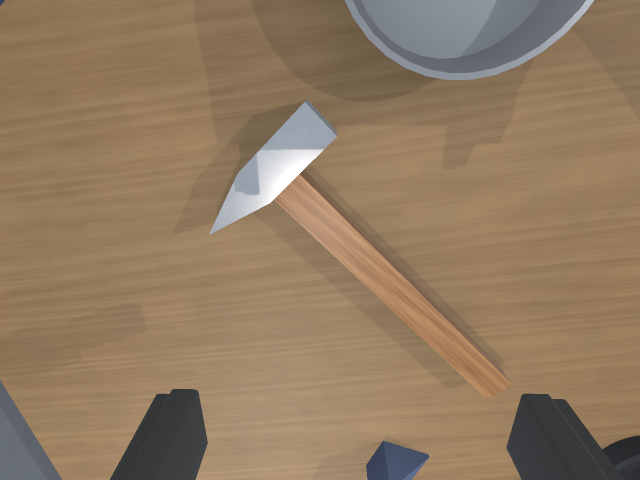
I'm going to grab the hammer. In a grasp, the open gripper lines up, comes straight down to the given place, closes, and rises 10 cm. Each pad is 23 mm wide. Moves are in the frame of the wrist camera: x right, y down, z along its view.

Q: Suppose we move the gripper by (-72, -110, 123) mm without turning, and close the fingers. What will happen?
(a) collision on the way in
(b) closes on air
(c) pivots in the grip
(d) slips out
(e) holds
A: a

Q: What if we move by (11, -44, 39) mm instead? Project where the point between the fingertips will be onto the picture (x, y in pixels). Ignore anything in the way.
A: (372, 278)

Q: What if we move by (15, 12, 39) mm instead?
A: (381, 404)

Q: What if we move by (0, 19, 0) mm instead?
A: (356, 474)

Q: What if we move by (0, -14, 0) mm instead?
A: (356, 378)

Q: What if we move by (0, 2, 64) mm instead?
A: (344, 361)

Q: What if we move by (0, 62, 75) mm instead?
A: (342, 464)

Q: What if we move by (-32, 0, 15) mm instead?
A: (267, 400)
